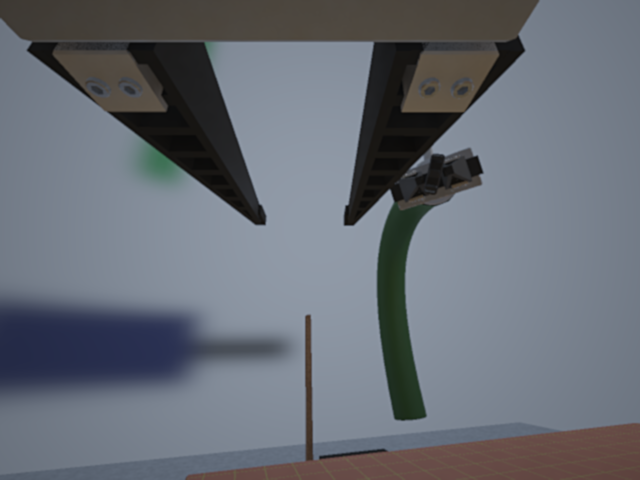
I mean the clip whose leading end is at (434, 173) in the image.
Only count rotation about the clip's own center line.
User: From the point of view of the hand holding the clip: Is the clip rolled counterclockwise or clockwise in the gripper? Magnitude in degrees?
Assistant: 28.7 degrees counterclockwise

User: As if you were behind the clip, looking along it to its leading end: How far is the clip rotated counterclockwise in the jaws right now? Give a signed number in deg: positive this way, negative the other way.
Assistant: 28.7
